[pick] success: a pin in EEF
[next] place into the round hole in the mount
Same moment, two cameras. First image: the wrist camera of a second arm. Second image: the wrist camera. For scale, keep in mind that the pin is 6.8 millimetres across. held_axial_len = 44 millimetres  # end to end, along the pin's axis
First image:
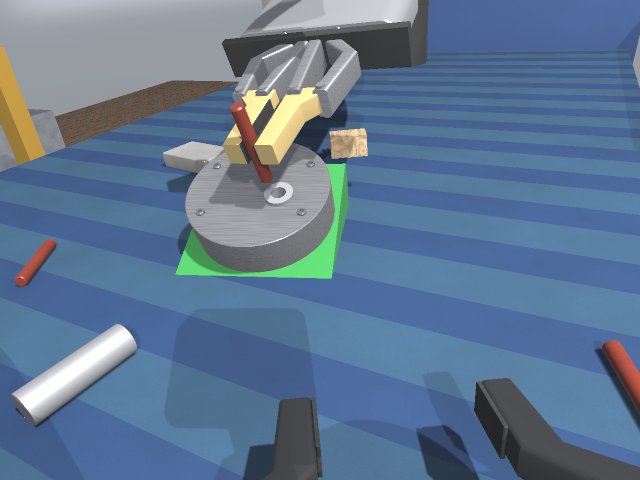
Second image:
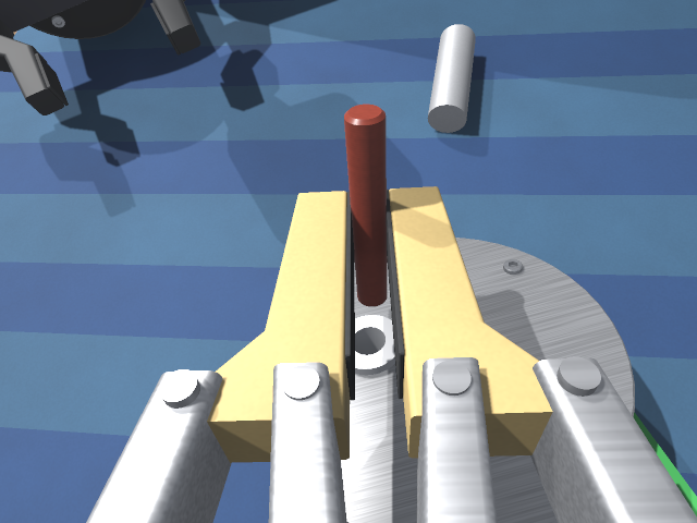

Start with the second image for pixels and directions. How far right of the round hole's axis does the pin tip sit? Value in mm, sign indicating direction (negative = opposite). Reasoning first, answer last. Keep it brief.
Tip at (372, 297), round hole at (368, 340)
Gap along the axis ≈ 11.8 mm
Pushed straight in, it lands at (379, 330)
Its miss has a component of 13.2 px right
Scale that way ≈ 4.14 px/mm
Offset = 13.2 / 4.14 = 3.2 mm
Answer: 3.2
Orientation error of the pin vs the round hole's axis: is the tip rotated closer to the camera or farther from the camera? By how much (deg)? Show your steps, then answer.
If it were straight, the pin would be seen about 44° from end-on
It's seen about 42° from end-on
Its tail end leans 44 - 42 = 2° closer to the camera, so its tip points farther from the camera
Answer: 2° farther
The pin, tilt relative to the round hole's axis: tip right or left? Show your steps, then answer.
Tip at (372, 297)
30 mm back along its center line: (367, 186)
If it were straight, that would be at (347, 185)
The difference has a component of 19.0 px right
At about 5.49 px/mm, that's 19.0 / 5.49 = 3.5 mm
Its tail end leans asin(3.5 / 30) = 7° that way, so its tip points left
Answer: left
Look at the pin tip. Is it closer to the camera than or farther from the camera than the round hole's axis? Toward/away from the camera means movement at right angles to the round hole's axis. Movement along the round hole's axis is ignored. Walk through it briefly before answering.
The second image: tip at (372, 297), round hole at (368, 340)
The first image: tip at (267, 179), round hole at (278, 192)
Let g be the gap along the axis, d the offset away from the second image's camera, and s the offset to the right in the second image
s ≈ 3.2 mm
In the second image it looks 9.1 mm out along the axis: 0.63 g + 0.78 d - 0.02 s = 9.1
In the first image it looks 8.1 mm out along the axis: 0.72 g - 0.63 d + 0.28 s = 8.1
Solving: g = 11.9 mm, d = 2.1 mm
Answer: farther
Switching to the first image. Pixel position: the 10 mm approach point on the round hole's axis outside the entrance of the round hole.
(274, 179)
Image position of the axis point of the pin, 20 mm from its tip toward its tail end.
(254, 148)
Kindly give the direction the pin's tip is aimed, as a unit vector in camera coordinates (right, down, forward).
[0.24, 0.65, 0.72]
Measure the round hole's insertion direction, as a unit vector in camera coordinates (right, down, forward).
[0.14, 0.62, 0.77]
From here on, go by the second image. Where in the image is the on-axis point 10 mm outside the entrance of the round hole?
(361, 313)
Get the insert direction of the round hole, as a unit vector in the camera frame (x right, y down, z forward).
[0.18, 0.73, 0.66]
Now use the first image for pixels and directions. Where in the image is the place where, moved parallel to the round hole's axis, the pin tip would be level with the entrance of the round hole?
(271, 195)
